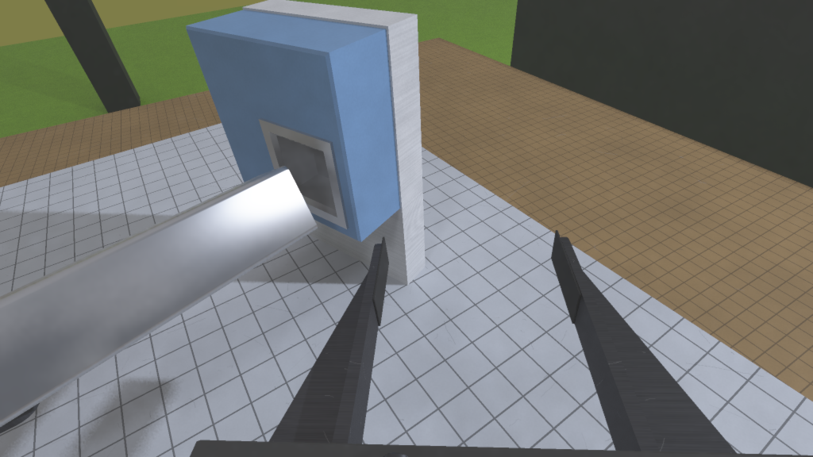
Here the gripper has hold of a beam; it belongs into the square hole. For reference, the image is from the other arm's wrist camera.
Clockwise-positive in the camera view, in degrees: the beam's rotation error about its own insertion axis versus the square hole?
-29°
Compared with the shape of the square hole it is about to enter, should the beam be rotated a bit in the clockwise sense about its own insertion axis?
Yes
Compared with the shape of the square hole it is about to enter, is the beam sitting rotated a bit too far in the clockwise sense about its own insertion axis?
No
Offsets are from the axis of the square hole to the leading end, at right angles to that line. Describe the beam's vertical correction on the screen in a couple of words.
Move it up
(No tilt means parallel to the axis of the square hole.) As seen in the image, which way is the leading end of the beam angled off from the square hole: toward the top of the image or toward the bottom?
bottom
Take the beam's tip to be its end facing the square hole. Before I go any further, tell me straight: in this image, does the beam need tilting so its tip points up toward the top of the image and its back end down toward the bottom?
Yes
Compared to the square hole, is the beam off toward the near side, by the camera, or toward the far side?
Toward the far side, 4.7 mm.
